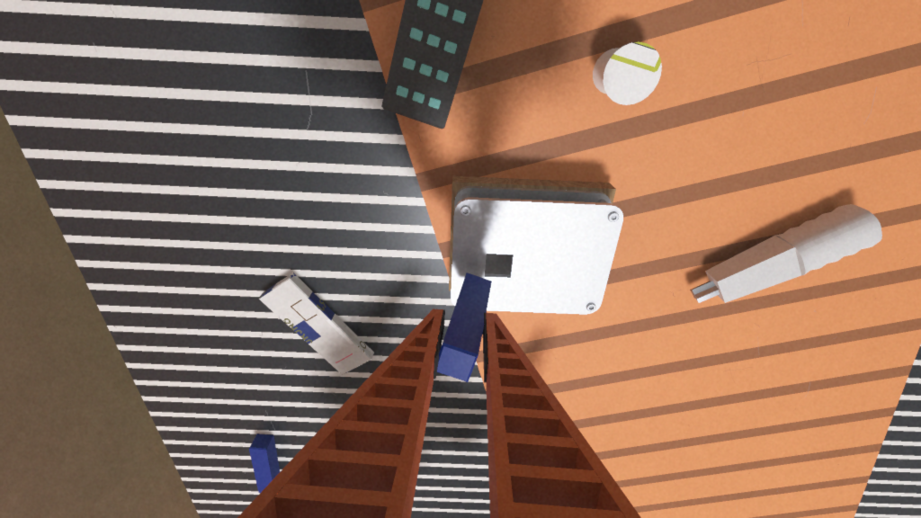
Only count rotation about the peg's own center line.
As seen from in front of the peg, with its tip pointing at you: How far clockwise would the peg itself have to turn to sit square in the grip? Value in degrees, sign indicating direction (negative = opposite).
13

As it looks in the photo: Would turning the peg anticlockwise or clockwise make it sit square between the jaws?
anticlockwise

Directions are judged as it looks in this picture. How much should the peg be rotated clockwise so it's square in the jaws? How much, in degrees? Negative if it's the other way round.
-13

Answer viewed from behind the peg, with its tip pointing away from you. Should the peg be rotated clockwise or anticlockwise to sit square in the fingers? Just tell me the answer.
anticlockwise
